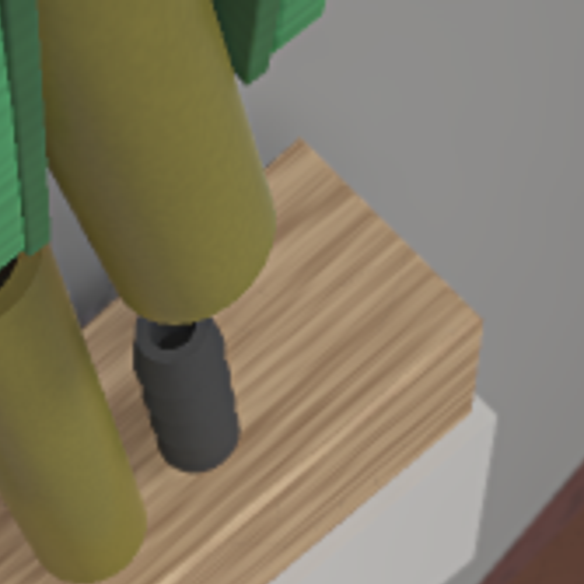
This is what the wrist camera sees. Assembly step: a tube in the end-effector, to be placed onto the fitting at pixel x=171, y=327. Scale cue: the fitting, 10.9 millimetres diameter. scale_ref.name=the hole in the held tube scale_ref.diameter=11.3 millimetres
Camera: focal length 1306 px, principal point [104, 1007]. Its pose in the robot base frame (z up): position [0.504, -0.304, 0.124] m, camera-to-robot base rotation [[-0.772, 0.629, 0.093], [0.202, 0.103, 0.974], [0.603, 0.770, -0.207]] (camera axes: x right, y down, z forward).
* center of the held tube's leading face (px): [190, 240]
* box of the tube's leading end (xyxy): [108, 154, 276, 326]
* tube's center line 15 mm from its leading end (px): [141, 125]
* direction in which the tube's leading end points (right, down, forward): [0.32, 0.05, 0.95]
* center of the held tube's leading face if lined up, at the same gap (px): [125, 141]
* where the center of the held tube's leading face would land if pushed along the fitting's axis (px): [225, 410]
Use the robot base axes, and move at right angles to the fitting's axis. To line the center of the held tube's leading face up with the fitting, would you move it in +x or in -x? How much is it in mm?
1.9 mm -x
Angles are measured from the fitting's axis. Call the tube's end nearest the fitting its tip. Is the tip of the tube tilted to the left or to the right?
The tip is tilted to the right.
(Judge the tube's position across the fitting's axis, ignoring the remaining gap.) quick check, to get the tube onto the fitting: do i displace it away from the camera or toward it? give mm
away from the camera, 11.6 mm
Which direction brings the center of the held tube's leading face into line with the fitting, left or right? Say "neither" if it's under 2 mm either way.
left
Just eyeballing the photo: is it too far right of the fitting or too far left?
It's too far right.
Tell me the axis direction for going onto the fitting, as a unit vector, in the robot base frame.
[0.00, 1.00, 0.00]
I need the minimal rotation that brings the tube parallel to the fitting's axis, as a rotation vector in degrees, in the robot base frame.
[-2, 0, -7]
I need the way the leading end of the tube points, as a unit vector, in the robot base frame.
[-0.13, 0.99, 0.03]
